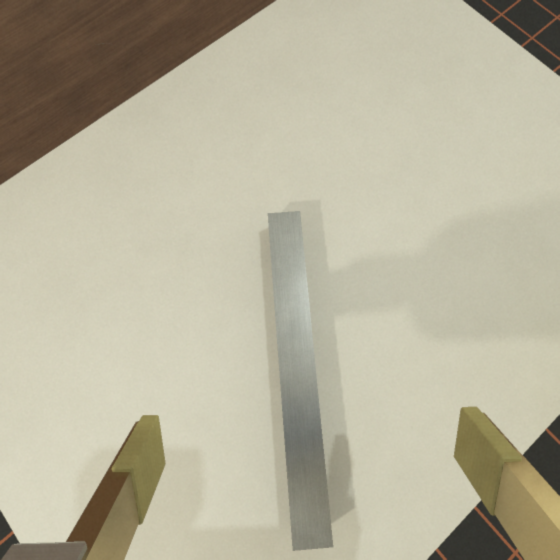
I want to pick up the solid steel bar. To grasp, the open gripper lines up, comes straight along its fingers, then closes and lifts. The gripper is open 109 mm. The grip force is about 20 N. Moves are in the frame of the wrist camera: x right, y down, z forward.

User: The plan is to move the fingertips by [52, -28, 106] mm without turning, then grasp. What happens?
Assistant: A finger hits the solid steel bar on the way in.

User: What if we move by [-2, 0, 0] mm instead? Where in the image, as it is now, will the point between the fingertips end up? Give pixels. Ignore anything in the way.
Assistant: [305, 436]

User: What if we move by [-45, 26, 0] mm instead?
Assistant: [187, 505]

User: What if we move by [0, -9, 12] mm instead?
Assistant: [307, 399]

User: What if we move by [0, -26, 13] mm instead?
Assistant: [307, 356]

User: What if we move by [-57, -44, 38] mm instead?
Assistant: [185, 309]

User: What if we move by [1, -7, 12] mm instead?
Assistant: [309, 406]

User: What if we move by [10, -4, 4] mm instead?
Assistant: [335, 422]

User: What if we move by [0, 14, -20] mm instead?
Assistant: [315, 510]
